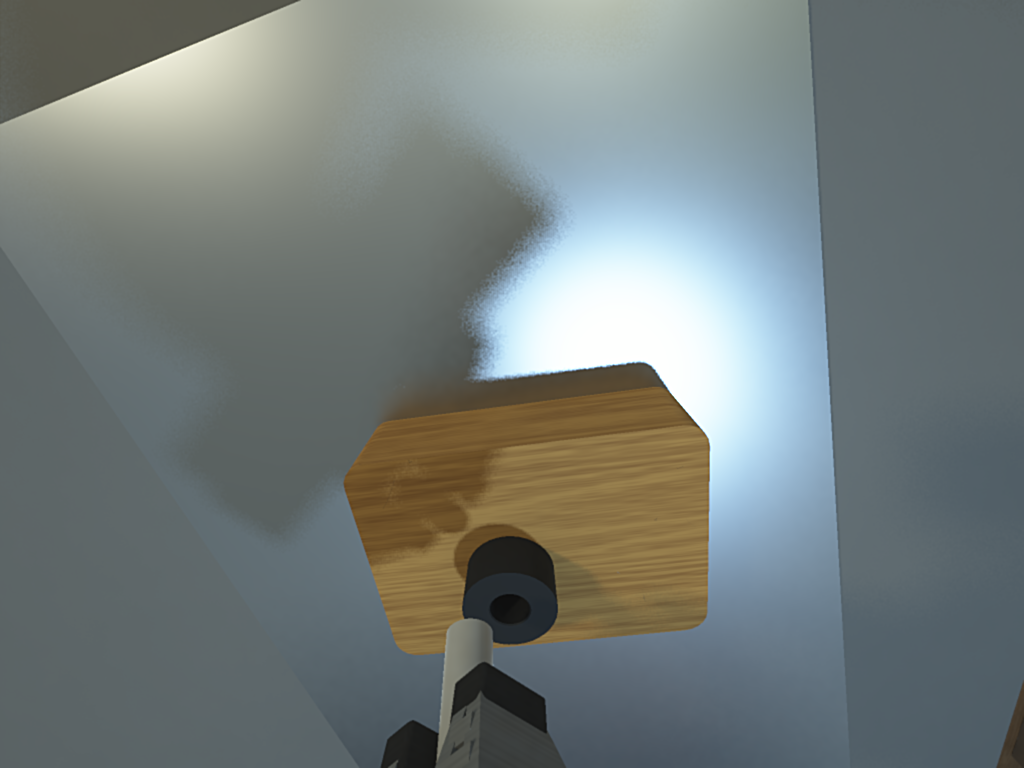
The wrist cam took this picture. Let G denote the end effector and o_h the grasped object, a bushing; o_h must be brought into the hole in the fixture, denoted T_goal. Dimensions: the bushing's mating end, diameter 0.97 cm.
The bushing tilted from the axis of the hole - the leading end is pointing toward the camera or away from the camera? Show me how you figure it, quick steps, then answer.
Leading end at (469, 633)
10 mm back along its center line: (468, 683)
If it were straight, that would be at (464, 680)
The difference has a component of 2.9 px away from the camera
At about 3.59 px/mm, that's 2.9 / 3.59 = 0.8 mm
Its back end leans asin(0.8 / 10) = 5° that way, so its leading end points toward the camera
Answer: toward
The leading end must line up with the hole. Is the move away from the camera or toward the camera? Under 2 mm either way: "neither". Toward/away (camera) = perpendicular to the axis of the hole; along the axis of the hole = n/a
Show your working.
Leading end at (469, 633), hole at (509, 610)
Gap along the axis ≈ 14.2 mm
Pushed straight in, it lands at (475, 581)
Its miss has a component of 26.3 px toward the camera
Scale that way ≈ 3.09 px/mm
Offset = 26.3 / 3.09 = 8.5 mm
Answer: away
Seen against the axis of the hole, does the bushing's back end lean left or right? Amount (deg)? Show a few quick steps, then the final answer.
Leading end at (469, 633)
10 mm back along its center line: (468, 683)
If it were straight, that would be at (464, 680)
The difference has a component of 4.0 px right
At about 5.22 px/mm, that's 4.0 / 5.22 = 0.8 mm
Its back end leans asin(0.8 / 10) = 5° that way, so its leading end points left
Answer: right, 5°
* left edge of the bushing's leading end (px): (446, 634)
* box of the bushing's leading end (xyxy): [446, 618, 492, 648]
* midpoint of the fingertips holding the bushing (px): (464, 718)
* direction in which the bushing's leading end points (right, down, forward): [-0.06, -0.44, 0.90]
